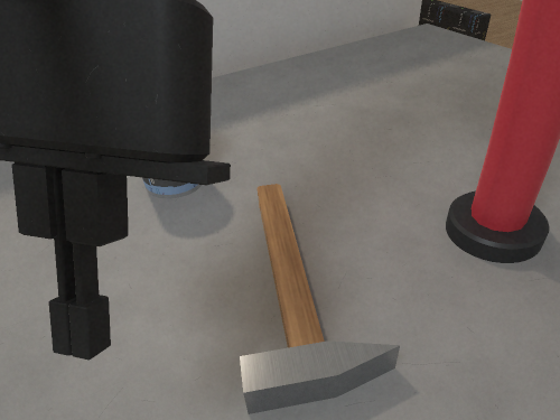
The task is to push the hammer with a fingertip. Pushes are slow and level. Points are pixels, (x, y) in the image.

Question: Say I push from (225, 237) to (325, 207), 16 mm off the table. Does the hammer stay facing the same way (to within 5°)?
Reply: No.
